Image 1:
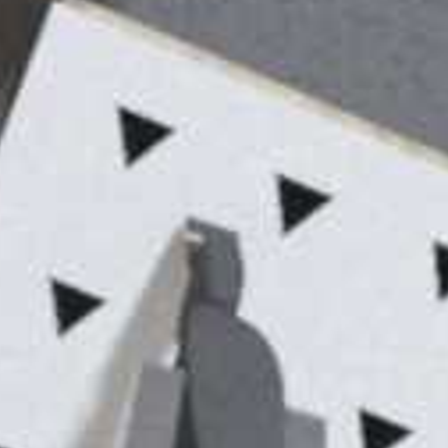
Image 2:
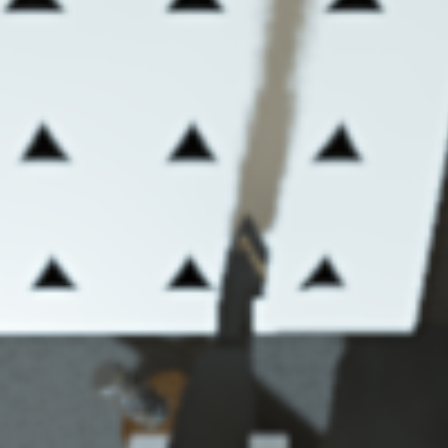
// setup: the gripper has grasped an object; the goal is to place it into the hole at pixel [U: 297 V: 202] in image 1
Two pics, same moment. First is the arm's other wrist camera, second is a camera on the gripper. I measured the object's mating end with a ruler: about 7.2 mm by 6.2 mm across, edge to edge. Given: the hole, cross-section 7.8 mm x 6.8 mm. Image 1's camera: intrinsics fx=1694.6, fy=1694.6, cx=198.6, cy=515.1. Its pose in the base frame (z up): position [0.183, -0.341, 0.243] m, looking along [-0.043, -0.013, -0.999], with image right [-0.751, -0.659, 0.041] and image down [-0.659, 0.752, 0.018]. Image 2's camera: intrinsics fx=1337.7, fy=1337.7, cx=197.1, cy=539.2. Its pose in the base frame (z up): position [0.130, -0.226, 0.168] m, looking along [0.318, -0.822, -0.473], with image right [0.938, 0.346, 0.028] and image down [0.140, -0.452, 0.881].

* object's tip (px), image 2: (248, 236)
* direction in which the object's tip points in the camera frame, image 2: [0.10, -0.62, 0.78]
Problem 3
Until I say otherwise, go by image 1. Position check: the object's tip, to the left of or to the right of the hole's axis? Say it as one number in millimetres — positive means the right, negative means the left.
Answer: -11.3
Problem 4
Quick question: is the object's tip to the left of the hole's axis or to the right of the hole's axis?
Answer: left
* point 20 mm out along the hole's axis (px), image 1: (298, 211)
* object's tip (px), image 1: (206, 237)
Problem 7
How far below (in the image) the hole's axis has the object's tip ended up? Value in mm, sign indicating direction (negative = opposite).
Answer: 4.3
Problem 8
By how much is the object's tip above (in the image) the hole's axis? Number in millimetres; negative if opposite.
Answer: -4.3
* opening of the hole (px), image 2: (189, 277)
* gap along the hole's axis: 0.8 mm
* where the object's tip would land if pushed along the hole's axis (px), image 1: (206, 236)
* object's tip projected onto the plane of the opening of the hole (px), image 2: (247, 233)
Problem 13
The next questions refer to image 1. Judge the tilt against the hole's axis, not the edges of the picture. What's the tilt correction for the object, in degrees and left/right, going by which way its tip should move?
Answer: 4° right
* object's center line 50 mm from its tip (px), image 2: (220, 417)
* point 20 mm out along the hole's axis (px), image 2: (193, 361)
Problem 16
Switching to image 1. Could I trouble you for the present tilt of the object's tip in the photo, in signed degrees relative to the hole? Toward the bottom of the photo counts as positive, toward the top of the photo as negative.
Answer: -12°
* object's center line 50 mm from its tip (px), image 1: (215, 377)
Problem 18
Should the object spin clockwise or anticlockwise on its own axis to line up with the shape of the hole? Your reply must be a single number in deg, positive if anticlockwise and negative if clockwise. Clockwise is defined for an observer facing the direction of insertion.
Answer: -4
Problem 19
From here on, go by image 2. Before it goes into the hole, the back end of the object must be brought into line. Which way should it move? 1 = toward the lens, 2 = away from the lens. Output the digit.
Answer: 2
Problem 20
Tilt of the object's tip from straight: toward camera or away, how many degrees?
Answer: Away, 10°
